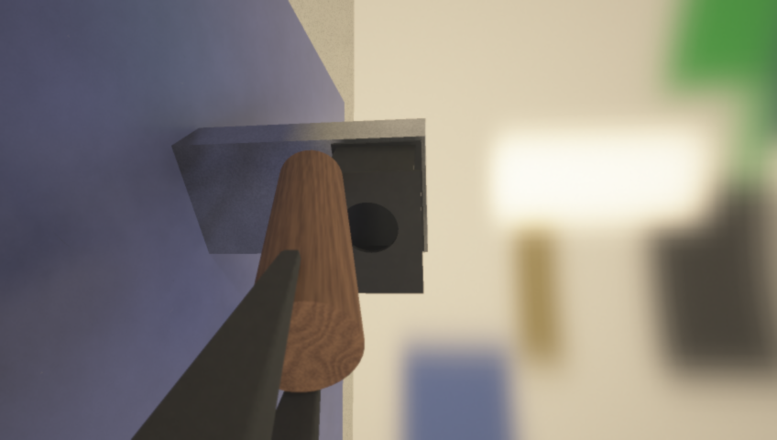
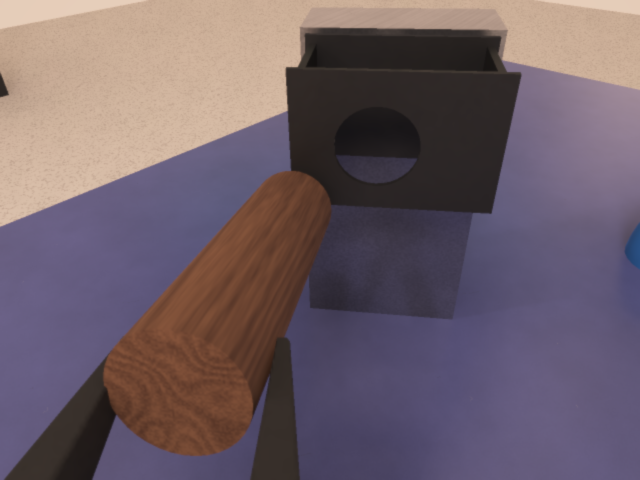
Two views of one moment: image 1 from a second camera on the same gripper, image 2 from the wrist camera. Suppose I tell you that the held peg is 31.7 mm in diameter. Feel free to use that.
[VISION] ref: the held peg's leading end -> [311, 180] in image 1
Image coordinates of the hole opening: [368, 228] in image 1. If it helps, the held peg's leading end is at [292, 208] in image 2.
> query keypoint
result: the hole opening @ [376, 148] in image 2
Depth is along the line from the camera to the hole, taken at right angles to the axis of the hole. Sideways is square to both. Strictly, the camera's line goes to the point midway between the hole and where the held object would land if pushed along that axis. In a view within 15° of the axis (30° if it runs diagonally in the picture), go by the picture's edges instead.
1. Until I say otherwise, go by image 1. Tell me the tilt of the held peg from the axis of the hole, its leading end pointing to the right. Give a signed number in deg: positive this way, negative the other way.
-11

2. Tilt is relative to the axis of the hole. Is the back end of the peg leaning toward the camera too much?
Yes

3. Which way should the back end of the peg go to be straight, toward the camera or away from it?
Away from the camera, by 7°.

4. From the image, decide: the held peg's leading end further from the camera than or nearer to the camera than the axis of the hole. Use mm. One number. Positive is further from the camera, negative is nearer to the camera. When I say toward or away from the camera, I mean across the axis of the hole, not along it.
-18

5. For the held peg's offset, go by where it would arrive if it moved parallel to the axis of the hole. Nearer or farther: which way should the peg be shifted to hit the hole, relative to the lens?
Farther

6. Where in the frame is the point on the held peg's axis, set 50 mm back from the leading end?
[309, 227]

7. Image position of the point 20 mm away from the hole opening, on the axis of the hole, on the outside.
[364, 249]

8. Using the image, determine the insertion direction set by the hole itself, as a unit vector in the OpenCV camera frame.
[0.08, -0.51, 0.86]

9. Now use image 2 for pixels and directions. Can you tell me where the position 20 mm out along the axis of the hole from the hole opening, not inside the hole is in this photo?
[374, 174]

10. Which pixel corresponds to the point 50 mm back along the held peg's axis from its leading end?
[260, 260]

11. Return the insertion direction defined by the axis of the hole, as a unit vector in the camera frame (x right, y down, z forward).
[0.14, -0.59, 0.80]

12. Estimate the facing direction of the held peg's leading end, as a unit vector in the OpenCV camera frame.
[0.16, -0.38, 0.91]

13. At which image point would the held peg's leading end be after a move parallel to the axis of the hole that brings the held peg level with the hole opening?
[294, 202]

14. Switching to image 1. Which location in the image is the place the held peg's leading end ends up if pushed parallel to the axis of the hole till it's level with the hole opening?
[313, 176]

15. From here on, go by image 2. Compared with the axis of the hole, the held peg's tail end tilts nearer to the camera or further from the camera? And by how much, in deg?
nearer, 13 degrees

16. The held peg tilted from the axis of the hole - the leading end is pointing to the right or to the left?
right

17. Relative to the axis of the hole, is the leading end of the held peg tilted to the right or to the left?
right
